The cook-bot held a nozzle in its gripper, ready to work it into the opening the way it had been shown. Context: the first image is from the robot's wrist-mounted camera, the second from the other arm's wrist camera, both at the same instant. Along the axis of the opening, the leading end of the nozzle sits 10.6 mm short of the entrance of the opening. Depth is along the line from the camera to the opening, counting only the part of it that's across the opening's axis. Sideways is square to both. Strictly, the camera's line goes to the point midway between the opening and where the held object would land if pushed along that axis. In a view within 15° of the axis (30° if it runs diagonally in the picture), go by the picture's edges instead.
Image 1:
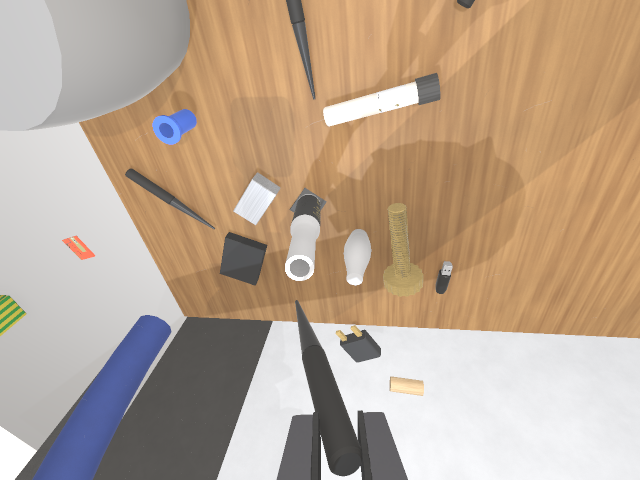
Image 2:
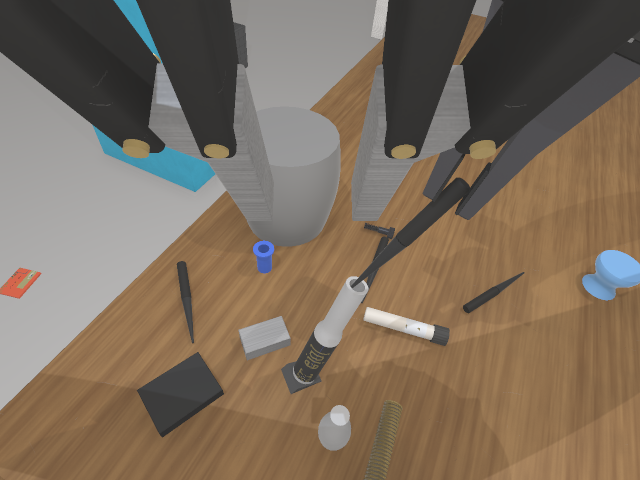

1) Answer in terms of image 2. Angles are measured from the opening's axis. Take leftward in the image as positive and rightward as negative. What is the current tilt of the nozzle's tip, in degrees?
13°
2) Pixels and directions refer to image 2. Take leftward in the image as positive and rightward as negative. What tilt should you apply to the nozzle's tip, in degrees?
-13°
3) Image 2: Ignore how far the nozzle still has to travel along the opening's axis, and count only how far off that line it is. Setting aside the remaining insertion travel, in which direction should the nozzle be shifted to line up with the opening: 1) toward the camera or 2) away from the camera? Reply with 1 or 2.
2
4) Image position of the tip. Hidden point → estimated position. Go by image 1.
(296, 301)
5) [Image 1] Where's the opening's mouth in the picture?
(299, 268)
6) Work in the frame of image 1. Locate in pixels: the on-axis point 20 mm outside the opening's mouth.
(296, 286)
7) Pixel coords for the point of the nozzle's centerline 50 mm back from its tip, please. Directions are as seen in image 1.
(313, 356)
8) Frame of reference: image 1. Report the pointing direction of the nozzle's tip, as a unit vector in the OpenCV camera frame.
[-0.22, -0.25, 0.94]
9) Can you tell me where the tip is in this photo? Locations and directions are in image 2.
(352, 286)
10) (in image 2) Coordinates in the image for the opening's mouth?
(357, 285)
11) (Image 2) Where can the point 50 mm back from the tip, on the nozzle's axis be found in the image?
(403, 239)
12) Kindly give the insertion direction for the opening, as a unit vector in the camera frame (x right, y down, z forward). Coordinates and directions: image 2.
[-0.32, 0.70, 0.63]
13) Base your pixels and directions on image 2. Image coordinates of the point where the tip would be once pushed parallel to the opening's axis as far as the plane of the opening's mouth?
(346, 296)
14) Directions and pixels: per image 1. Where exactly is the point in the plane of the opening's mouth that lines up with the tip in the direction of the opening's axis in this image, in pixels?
(298, 291)
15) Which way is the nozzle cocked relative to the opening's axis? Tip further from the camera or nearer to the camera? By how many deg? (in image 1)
Further, 9 deg
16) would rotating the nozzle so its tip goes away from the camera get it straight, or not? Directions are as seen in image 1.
no
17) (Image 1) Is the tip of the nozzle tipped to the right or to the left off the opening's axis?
Left
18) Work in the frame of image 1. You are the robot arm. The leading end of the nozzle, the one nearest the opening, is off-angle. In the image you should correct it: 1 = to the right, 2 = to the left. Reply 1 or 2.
1
